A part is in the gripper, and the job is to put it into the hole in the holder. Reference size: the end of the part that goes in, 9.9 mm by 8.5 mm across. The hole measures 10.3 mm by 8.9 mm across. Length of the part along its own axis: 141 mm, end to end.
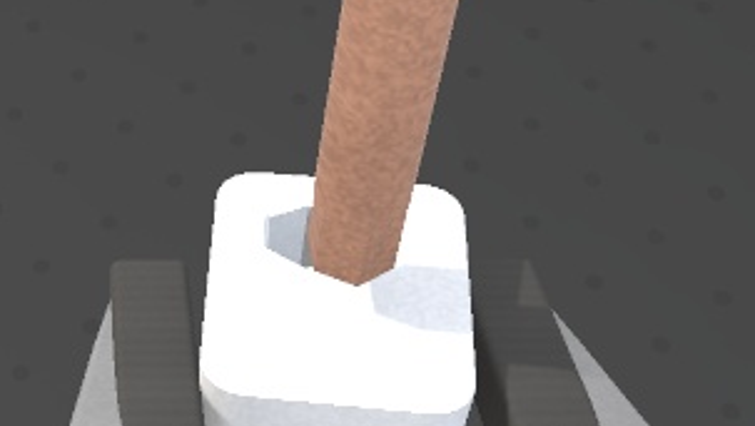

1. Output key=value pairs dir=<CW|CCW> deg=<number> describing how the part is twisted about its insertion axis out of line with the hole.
dir=CCW deg=9
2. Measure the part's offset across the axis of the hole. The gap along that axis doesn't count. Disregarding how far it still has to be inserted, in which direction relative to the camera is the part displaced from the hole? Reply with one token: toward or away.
toward
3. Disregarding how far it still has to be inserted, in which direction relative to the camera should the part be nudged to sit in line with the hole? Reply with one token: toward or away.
away
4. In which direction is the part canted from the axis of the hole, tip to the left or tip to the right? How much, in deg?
Left, 1 degree
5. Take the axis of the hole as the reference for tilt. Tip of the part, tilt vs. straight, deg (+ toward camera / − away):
-2°
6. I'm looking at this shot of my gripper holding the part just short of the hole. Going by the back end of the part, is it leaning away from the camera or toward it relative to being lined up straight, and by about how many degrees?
Toward the camera, 2°
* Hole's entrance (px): [307, 232]
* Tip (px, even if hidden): [349, 256]
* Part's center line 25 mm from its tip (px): [384, 80]
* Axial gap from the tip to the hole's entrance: 5.6 mm
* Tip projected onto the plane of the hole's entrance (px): [343, 290]
